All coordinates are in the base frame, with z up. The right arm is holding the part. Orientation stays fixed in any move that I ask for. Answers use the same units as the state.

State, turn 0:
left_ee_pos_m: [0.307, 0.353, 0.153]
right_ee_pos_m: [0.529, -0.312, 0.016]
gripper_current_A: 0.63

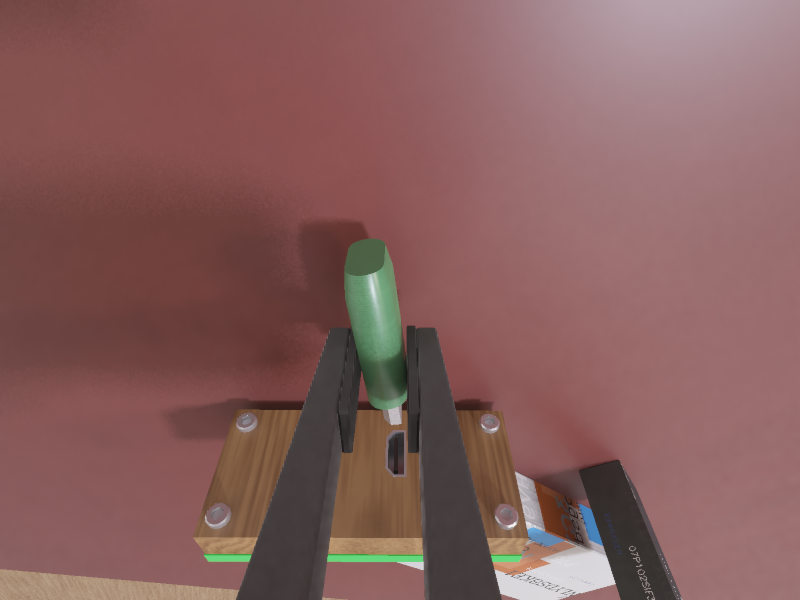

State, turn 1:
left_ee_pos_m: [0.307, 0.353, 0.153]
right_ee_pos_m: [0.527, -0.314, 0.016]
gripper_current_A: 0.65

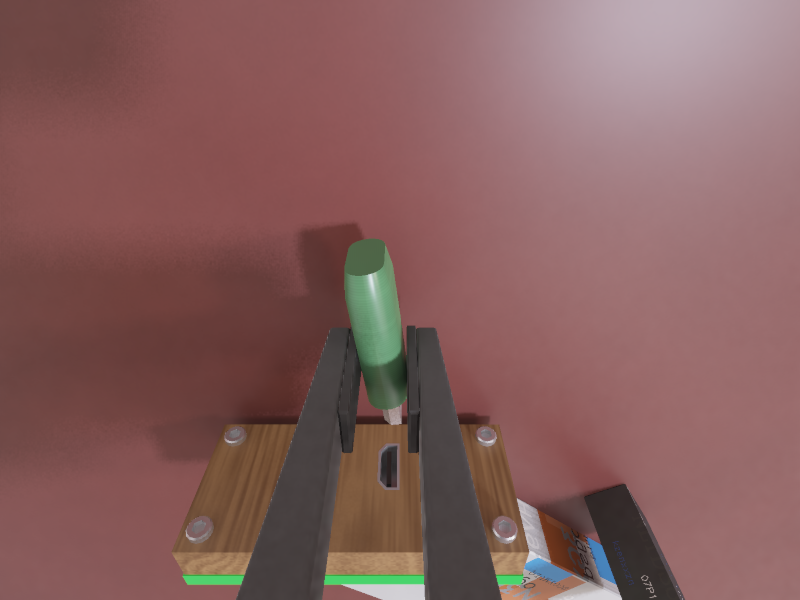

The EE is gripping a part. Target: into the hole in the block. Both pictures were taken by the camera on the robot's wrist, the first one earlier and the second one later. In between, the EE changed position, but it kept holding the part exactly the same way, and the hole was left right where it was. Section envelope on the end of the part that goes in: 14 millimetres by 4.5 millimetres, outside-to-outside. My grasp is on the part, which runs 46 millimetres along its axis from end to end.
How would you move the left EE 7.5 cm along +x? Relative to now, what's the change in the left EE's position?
[0.075, 0.000, 0.000]
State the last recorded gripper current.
0.65 A
